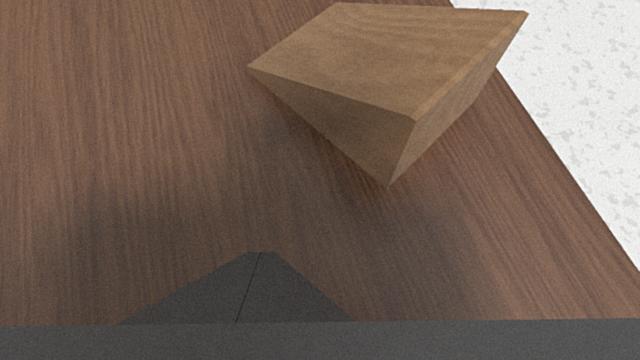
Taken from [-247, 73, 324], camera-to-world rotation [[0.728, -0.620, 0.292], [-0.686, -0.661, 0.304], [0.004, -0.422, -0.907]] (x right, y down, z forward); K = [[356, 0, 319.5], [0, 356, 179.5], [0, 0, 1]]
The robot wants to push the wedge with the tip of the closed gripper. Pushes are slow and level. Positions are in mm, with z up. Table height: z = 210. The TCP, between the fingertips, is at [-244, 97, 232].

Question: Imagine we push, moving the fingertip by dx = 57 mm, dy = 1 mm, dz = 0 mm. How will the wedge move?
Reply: It slides, and turns counterclockwise by about 10° (seen from above).

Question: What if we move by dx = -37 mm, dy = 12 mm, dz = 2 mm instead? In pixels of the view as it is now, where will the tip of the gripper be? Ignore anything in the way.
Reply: [103, 334]
